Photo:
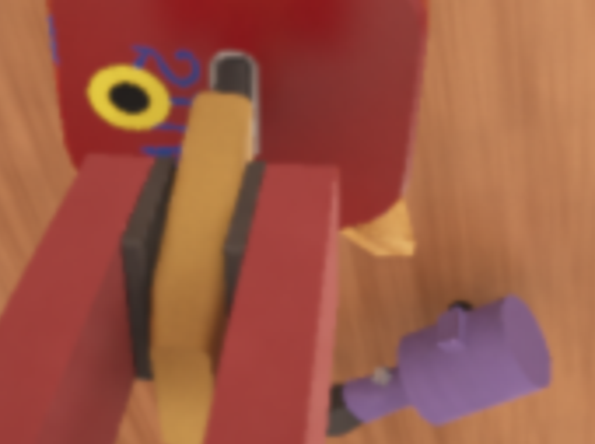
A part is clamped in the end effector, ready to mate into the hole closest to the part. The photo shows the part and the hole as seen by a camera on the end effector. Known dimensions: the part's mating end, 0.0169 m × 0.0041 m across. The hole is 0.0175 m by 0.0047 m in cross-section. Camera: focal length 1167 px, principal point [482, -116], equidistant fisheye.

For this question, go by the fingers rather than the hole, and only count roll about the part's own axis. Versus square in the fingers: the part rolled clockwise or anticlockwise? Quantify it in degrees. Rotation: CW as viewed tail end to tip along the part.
3° clockwise
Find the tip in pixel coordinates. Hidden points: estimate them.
[234, 110]
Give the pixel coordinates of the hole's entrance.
[234, 108]
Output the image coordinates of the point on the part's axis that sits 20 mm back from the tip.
[213, 226]
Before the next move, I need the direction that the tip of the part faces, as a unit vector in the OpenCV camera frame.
[-0.04, -0.51, 0.86]
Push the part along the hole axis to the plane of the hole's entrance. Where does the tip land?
[234, 109]
